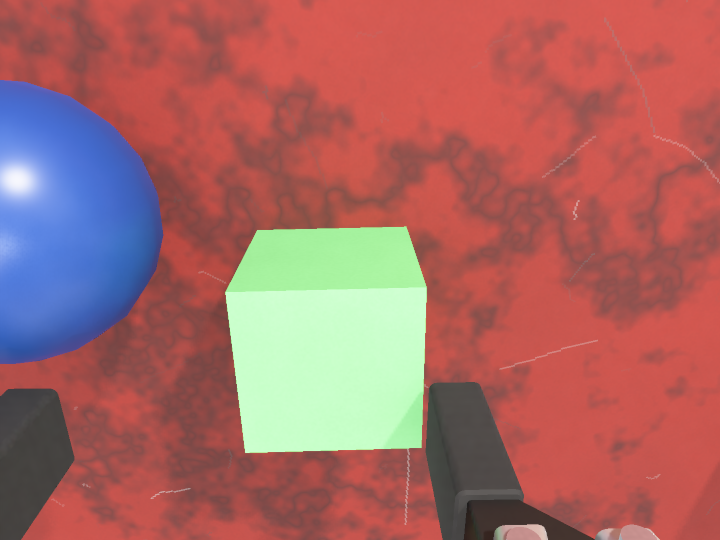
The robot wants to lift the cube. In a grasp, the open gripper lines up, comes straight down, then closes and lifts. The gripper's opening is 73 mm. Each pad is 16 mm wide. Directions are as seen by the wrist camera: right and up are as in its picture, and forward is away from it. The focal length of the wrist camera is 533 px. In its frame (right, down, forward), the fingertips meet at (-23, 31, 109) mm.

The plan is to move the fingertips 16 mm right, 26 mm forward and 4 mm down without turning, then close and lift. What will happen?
It's held firmly, and lifts cleanly.

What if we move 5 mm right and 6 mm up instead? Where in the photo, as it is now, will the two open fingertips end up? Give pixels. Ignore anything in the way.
(93, 397) and (452, 391)

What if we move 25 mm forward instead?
(123, 395) and (414, 391)

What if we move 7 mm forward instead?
(85, 416) and (422, 411)

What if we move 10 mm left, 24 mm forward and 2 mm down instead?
(80, 407) and (375, 403)
